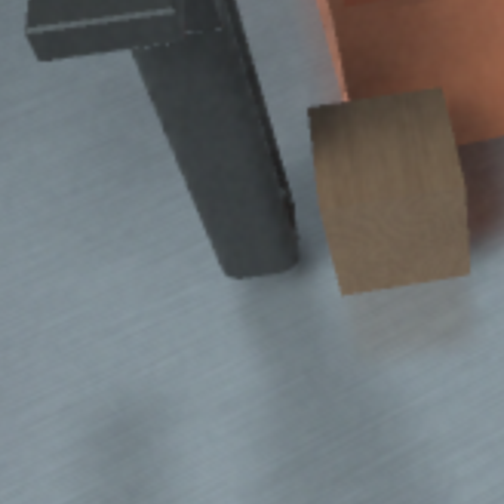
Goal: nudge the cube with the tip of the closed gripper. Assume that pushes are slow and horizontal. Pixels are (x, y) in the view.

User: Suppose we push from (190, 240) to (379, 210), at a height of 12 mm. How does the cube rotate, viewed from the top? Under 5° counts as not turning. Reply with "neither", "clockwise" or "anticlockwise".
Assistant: neither
